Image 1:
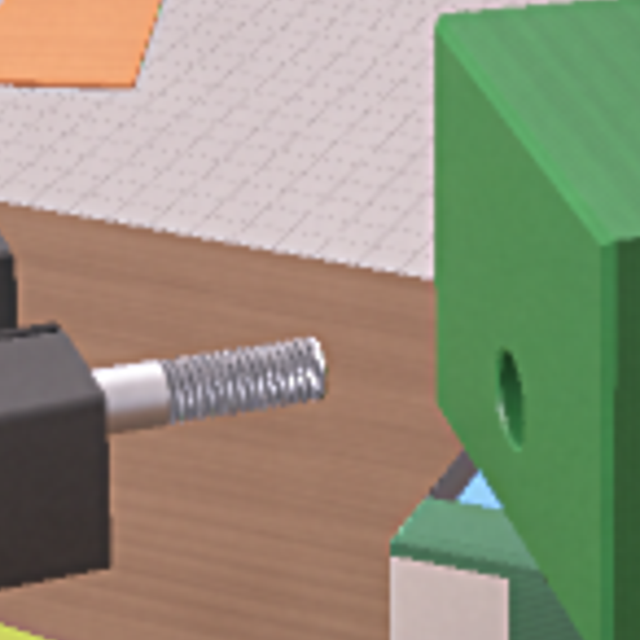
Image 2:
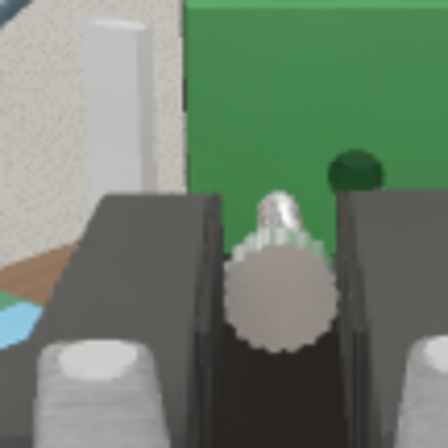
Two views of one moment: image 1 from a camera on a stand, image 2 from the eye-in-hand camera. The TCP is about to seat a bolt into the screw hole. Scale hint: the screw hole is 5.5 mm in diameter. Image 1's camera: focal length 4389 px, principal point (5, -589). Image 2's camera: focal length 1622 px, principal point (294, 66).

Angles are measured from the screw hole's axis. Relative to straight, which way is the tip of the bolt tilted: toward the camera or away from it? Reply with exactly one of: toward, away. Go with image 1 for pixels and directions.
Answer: away

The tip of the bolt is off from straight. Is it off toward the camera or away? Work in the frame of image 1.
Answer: away

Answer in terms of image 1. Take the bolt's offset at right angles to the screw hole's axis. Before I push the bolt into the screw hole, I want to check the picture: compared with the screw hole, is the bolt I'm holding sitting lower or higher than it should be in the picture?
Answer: higher

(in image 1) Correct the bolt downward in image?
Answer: Yes

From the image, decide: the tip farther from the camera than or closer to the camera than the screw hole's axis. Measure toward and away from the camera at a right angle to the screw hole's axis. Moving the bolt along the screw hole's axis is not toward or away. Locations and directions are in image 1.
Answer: farther
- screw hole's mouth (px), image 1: (509, 398)
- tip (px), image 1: (316, 368)
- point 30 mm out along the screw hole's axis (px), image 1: (10, 454)
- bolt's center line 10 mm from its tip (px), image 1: (158, 393)
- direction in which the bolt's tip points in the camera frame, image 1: [0.96, -0.10, 0.25]
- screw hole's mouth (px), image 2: (355, 178)
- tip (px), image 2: (278, 212)
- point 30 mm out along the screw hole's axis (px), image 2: (343, 293)
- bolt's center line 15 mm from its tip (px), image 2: (279, 272)
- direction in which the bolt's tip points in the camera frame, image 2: [-0.02, -0.25, 0.97]
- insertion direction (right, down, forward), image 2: [0.07, -0.24, 0.97]
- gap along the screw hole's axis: 1.00 cm
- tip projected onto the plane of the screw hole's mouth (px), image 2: (286, 179)
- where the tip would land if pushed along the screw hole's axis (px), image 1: (476, 351)
